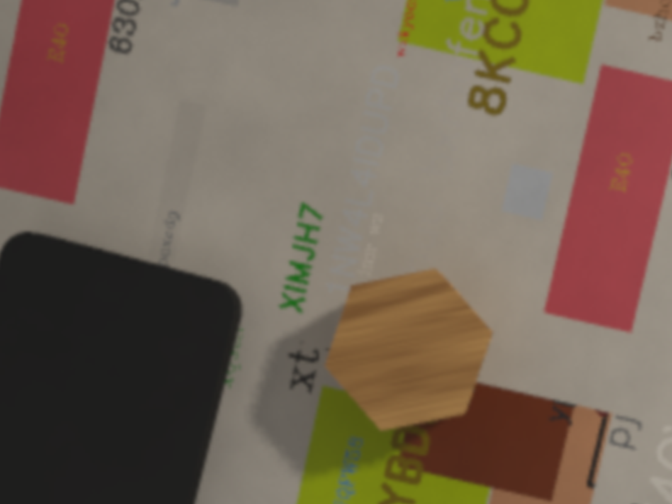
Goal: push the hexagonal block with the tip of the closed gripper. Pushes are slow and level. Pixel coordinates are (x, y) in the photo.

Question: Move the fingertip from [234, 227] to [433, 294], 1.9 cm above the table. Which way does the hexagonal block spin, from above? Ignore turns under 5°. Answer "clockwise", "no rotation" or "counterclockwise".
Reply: clockwise

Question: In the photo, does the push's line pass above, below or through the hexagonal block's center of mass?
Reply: Above it

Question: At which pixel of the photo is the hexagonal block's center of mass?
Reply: [413, 348]

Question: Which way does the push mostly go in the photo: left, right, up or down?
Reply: right
